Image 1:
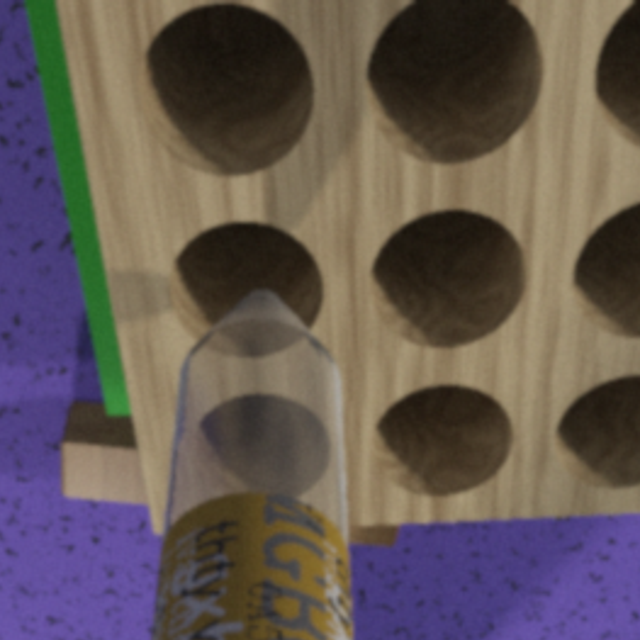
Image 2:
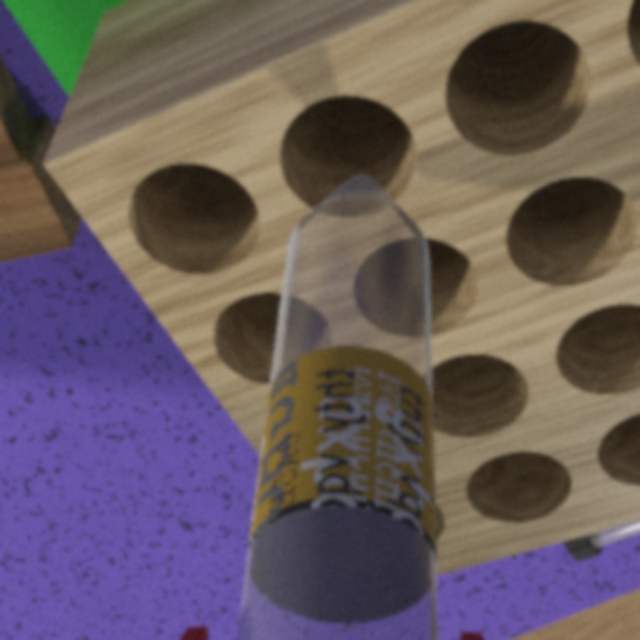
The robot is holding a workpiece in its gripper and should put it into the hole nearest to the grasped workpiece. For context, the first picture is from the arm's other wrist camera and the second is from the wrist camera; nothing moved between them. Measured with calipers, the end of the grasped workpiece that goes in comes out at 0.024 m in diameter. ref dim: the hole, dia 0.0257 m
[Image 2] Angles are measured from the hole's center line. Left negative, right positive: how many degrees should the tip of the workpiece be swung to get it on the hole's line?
-1.6°
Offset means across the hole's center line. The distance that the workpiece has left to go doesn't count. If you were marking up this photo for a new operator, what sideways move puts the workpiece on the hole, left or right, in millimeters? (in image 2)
Left, 3 mm
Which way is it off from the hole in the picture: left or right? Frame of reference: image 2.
Right
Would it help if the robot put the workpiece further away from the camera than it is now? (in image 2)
No
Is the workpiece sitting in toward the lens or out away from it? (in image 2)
out
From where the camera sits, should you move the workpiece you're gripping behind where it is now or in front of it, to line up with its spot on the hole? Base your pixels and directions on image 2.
In front
